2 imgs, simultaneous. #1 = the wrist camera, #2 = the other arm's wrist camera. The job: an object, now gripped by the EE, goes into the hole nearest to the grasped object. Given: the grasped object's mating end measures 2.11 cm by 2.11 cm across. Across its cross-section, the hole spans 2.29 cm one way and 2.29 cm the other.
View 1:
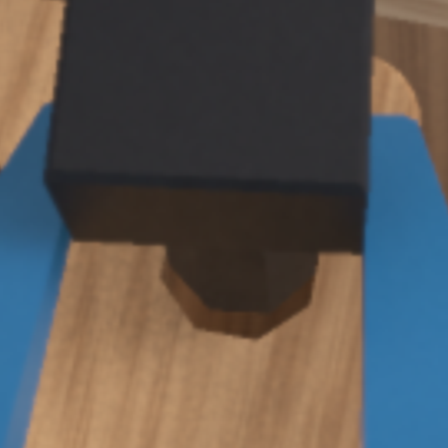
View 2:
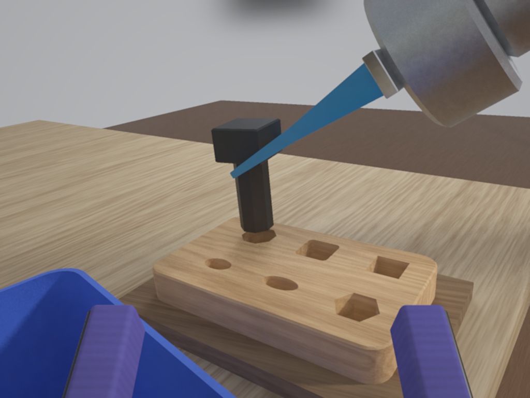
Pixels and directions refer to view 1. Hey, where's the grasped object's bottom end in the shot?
[244, 242]
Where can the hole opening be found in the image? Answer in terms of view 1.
[240, 261]
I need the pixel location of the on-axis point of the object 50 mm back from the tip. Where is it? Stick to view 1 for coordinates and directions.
[225, 113]
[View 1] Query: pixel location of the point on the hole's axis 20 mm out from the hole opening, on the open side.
[234, 223]
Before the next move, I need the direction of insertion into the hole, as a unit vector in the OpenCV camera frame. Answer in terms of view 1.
[0.00, 0.40, 0.92]
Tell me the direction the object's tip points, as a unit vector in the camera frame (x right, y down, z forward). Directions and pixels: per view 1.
[0.00, 0.42, 0.91]
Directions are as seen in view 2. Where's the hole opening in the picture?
[259, 235]
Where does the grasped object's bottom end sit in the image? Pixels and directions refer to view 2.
[257, 225]
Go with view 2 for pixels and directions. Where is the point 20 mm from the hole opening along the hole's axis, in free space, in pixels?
[256, 208]
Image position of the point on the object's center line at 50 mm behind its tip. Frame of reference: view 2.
[249, 155]
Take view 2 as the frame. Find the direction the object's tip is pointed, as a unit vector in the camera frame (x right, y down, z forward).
[0.09, 0.93, 0.37]
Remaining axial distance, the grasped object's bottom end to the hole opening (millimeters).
6.7 mm
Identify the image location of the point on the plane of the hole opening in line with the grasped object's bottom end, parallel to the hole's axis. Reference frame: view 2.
[258, 234]
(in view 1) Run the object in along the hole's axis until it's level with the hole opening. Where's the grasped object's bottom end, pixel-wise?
[246, 254]
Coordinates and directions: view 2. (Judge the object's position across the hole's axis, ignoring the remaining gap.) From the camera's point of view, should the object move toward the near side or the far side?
Toward the near side.
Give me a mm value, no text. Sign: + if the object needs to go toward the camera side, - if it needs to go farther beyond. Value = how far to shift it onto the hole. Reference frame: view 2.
1.3
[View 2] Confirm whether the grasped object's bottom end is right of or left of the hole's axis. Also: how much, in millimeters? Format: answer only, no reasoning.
Left, 0.7 mm
